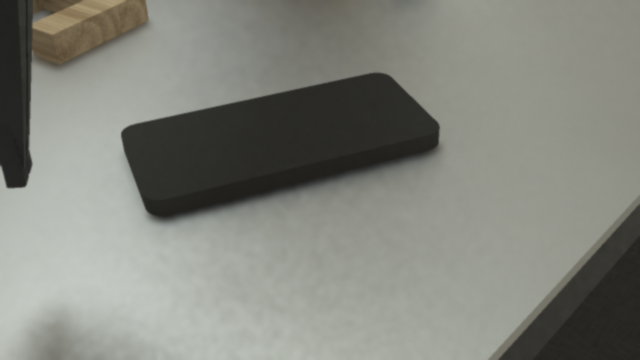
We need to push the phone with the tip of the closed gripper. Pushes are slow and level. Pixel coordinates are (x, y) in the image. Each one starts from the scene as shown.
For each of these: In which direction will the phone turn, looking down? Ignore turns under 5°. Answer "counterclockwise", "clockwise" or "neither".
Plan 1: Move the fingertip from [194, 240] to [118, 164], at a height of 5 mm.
clockwise
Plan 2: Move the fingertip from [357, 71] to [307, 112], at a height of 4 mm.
clockwise
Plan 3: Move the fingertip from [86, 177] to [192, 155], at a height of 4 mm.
neither
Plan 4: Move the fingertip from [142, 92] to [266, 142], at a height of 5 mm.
counterclockwise
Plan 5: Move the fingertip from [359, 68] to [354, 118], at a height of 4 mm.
clockwise
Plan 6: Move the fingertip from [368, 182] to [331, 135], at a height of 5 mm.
counterclockwise
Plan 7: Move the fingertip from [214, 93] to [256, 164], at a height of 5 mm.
counterclockwise
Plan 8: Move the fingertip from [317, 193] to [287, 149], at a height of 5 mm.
neither
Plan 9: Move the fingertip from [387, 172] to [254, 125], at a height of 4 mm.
counterclockwise
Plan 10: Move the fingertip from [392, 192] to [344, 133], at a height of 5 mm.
counterclockwise
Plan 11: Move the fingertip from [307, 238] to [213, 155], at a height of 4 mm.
clockwise
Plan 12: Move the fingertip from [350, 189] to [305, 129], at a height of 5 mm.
counterclockwise
